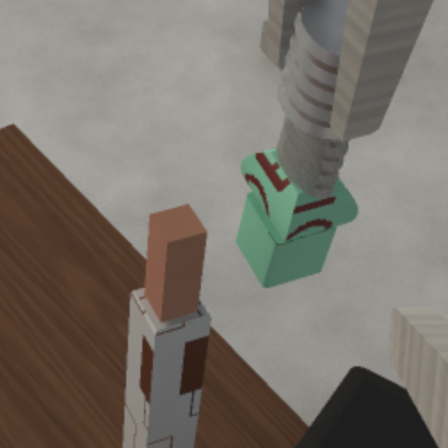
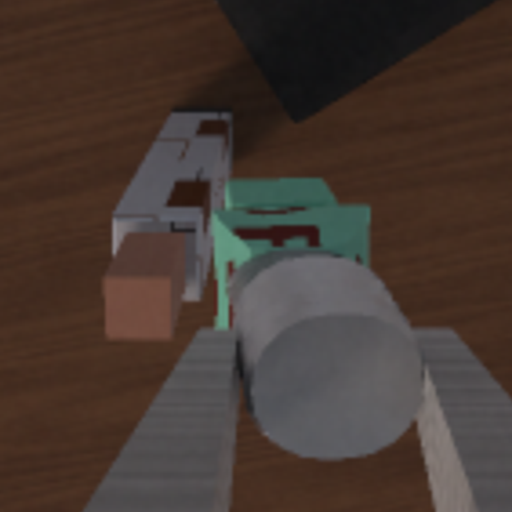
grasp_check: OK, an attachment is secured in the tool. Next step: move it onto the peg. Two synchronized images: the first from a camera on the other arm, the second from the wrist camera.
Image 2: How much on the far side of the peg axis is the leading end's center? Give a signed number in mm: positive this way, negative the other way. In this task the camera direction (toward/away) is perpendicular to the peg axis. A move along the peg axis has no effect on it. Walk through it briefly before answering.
Image 2: leading end at [275, 227], peg at [137, 308]
Image 1: leading end at [278, 256], peg at [178, 223]
Let g be the gap along the axis, d the offset away from image 2's camera, and s the offset to the right in image 2
s ≈ 15.3 mm
In image 2 it looks -16.3 mm out along the axis: 0.34 g + 0.93 d - 0.13 s = -16.3
In image 1 it looks -4.7 mm out along the axis: 0.73 g - 0.17 d - 0.67 s = -4.7
Solving: g = 3.7 mm, d = -16.7 mm
Answer: -16.7
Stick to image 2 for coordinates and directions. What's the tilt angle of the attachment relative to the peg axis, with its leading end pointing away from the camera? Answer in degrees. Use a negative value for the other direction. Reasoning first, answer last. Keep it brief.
Leading end at [275, 227]
50 mm back along its center line: [328, 361]
If it were straight, that would be at [268, 363]
The difference has a component of 13.8 px nearer to the camera
At about 10.22 px/mm, that's 13.8 / 10.22 = 1.4 mm
Its rear end leans asin(1.4 / 50) = 2° that way, so its leading end points further from the camera
Answer: 2
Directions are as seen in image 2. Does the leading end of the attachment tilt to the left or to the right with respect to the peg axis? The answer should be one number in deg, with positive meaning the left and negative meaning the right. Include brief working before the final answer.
Leading end at [275, 227]
50 mm back along its center line: [328, 361]
If it were straight, that would be at [268, 363]
The difference has a component of 57.6 px to the right
At about 10.82 px/mm, that's 57.6 / 10.82 = 5.3 mm
Its rear end leans asin(5.3 / 50) = 6° that way, so its leading end points to the left
Answer: 6
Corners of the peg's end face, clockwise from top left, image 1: [149, 214], [188, 203], [207, 231], [167, 242]
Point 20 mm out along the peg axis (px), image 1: [185, 147]
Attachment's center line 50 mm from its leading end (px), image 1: [337, 58]
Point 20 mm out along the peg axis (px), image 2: [118, 360]
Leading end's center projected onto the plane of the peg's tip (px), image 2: [275, 220]
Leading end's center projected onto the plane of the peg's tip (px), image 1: [275, 269]
